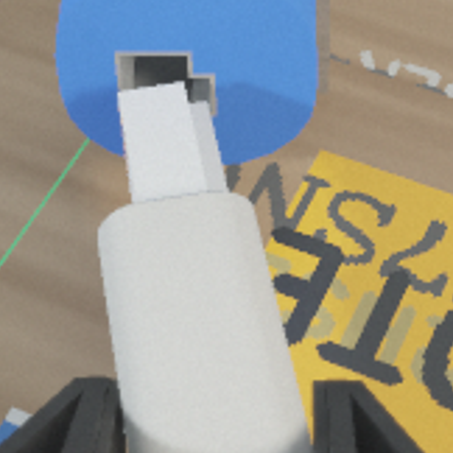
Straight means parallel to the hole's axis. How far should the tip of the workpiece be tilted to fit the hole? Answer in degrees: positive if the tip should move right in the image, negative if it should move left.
+12°
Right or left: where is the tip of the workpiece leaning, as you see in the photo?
left
